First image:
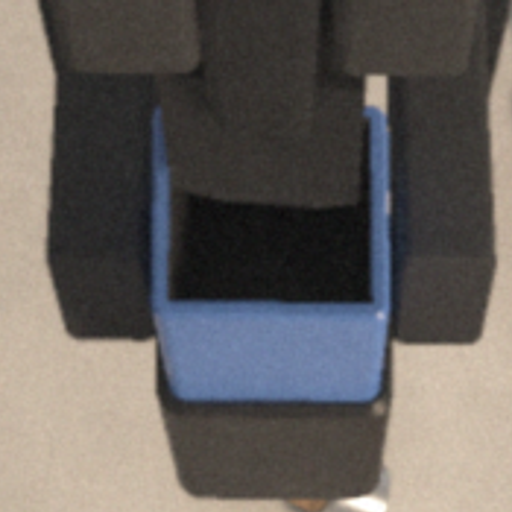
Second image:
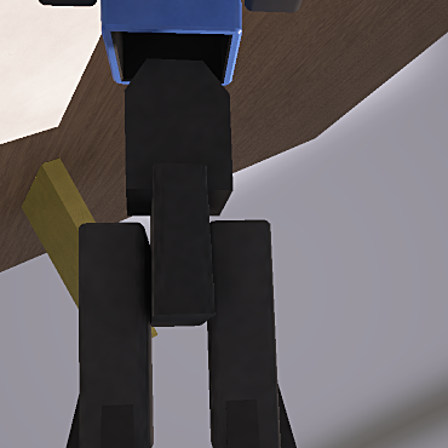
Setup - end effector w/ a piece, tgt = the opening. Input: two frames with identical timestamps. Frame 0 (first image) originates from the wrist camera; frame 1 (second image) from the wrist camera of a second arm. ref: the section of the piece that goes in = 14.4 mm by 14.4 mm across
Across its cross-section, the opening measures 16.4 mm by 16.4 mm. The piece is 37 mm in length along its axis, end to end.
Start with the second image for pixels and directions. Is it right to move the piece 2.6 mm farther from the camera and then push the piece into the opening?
No. Tilt the piece's back end 3.2° farther from the camera, pivoting on its tip. Roll it 3.8° counterclockwise, as seen from its back end. Then make that move, and push it straight in.
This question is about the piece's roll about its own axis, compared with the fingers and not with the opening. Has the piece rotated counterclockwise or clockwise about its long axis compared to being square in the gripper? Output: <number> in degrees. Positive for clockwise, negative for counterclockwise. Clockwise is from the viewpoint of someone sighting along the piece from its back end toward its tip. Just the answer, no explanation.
5.0
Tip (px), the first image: (271, 159)
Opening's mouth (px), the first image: (270, 207)
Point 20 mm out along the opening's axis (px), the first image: (264, 67)
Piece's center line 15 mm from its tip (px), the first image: (269, 40)
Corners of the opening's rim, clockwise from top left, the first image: (173, 116), (367, 120), (369, 300), (171, 298)
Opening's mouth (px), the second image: (172, 59)
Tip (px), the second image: (173, 72)
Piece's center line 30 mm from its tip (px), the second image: (178, 270)
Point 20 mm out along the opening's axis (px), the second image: (174, 187)
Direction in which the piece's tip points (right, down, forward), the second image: [-0.04, -0.99, 0.13]
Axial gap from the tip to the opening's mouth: 3.2 mm
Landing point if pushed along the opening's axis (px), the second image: (173, 52)
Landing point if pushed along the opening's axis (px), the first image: (272, 179)
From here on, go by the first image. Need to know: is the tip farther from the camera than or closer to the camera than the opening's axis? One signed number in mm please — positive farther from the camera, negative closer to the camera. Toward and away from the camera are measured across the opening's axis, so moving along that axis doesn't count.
2.5
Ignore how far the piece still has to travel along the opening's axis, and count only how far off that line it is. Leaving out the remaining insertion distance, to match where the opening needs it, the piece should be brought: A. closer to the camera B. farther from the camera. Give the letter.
A
